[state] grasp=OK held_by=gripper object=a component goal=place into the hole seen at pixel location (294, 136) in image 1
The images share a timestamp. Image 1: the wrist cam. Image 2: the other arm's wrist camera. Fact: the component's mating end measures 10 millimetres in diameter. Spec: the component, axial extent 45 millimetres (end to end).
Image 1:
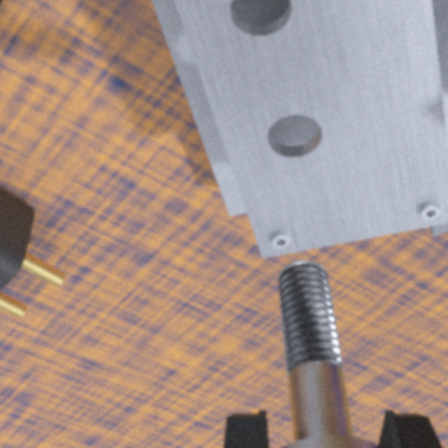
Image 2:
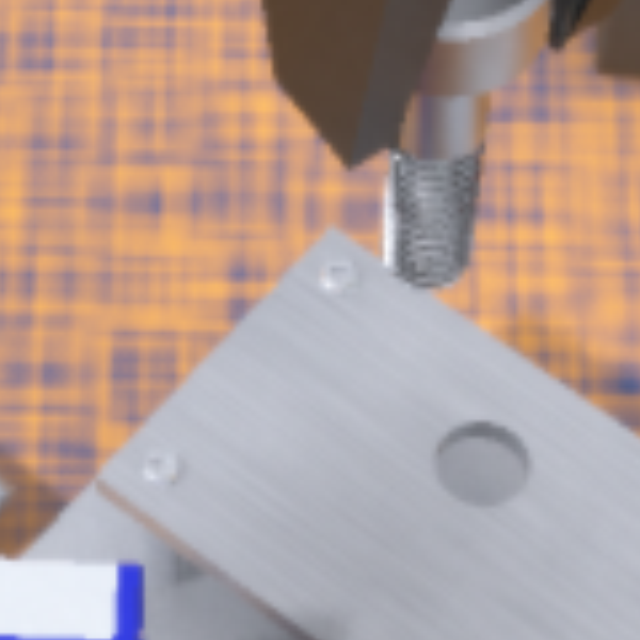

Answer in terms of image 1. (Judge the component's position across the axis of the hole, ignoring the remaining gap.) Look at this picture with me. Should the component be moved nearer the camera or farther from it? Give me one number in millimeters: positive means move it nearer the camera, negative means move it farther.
+14.8 mm
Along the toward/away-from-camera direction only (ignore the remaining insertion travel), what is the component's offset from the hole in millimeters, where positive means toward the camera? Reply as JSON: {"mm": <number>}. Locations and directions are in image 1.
{"mm": -14.8}
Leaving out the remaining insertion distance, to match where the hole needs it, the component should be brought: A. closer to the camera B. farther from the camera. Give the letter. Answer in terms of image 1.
A
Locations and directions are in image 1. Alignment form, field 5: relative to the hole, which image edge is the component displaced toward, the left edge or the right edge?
Left edge
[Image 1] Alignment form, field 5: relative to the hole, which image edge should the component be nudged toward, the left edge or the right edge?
Right edge
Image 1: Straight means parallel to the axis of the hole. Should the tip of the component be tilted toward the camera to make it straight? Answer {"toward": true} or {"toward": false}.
{"toward": false}
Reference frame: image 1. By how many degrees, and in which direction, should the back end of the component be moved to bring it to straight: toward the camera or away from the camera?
4°, toward the camera
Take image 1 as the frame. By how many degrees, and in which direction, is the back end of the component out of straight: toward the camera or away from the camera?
4°, away from the camera
